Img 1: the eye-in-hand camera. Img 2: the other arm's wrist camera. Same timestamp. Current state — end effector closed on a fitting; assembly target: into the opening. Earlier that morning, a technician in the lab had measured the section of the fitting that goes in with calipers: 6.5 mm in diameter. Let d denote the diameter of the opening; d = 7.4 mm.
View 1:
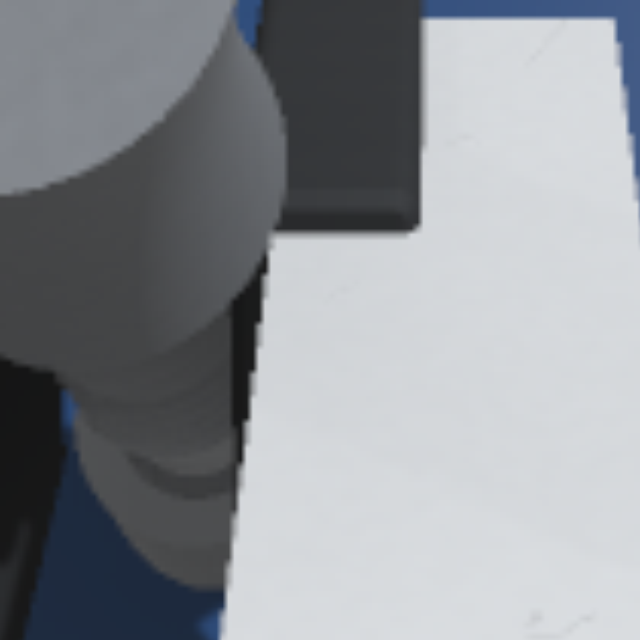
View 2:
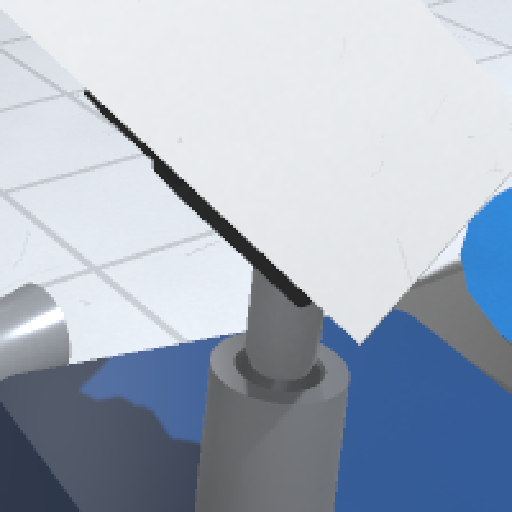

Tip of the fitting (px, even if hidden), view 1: [199, 409]
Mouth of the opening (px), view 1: [199, 410]
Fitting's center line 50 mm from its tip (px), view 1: [54, 81]
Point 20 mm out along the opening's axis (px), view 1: [156, 313]
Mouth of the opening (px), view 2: [279, 366]
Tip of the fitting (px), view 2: [280, 364]
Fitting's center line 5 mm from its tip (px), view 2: [286, 311]
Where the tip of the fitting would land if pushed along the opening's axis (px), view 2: [279, 366]
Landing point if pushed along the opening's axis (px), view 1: [199, 410]
